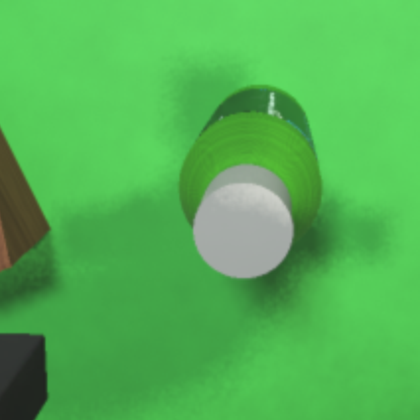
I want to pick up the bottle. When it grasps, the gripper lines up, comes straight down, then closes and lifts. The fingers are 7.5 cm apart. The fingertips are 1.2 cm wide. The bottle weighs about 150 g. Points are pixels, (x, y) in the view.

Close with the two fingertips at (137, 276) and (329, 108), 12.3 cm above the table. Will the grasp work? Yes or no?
Yes
